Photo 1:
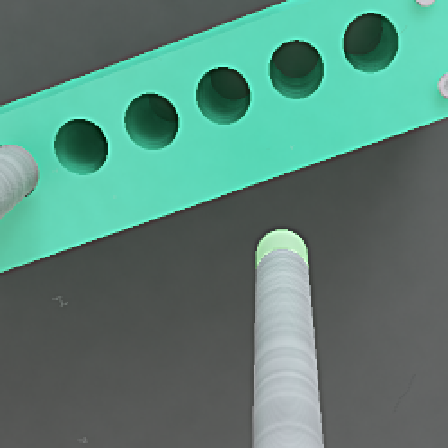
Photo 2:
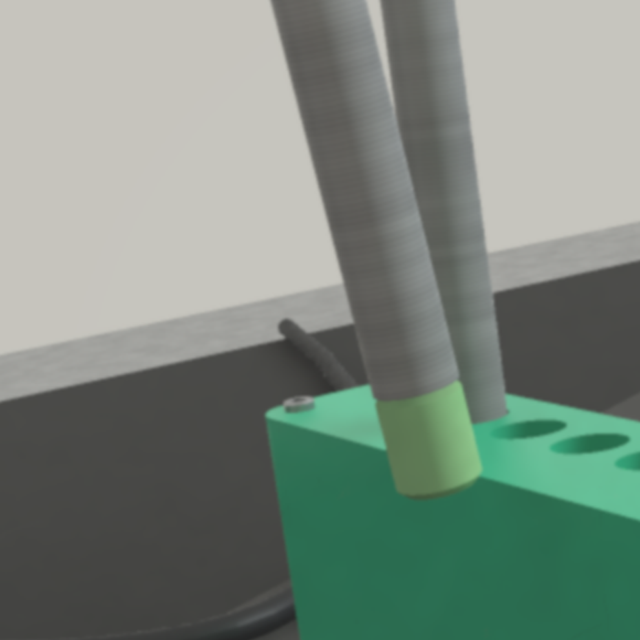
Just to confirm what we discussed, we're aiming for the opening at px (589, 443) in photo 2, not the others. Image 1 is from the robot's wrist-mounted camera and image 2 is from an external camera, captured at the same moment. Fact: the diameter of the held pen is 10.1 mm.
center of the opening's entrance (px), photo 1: (151, 121)
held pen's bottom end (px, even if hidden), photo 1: (281, 253)
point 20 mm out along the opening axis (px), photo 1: (139, 136)
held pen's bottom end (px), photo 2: (441, 487)
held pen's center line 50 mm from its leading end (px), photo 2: (333, 58)
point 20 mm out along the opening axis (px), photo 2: (571, 292)
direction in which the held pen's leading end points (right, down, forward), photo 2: [0.22, 0.94, 0.27]
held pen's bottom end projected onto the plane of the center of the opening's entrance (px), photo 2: (446, 522)
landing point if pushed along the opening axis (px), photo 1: (281, 248)

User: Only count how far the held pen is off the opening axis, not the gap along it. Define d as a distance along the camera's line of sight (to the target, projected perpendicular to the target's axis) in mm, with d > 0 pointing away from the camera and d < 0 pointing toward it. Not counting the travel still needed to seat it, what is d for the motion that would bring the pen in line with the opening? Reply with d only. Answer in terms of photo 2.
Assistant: 29.8

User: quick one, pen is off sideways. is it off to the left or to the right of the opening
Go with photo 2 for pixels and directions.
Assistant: to the left

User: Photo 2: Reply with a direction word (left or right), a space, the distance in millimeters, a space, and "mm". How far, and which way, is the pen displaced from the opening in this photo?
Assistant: left 18.6 mm

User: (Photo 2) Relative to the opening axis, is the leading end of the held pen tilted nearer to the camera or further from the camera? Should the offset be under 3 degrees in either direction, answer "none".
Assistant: none
